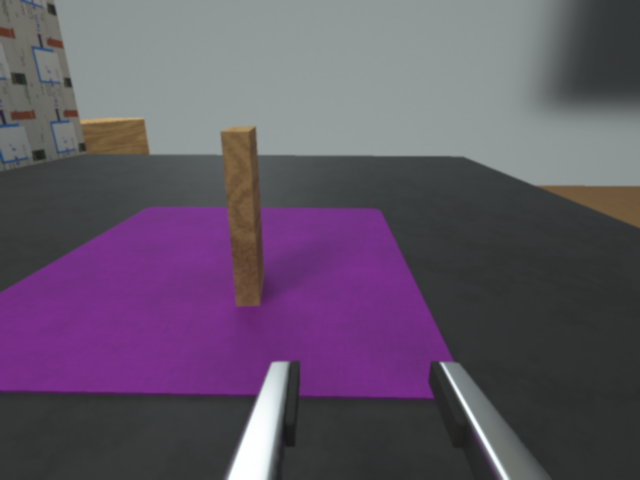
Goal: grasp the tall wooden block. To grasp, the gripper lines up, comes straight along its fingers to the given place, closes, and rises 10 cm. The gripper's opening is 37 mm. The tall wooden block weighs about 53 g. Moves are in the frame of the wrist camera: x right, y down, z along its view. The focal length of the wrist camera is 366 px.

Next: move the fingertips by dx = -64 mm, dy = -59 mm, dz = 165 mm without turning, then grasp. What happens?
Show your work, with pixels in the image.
Open fingertips: (225, 210) and (275, 210)
Their height above the table: 54 mm
Way in: clear.
The fingers overlap it by 46 mm from their tips.
Width at the pads: 16 mm
Once gripped, the pads press on it head-on.
Weight: about 53 g
Center of mass: (246, 215)
The pads can hold that.
Answer: It's held firmly, and lifts cleanly.
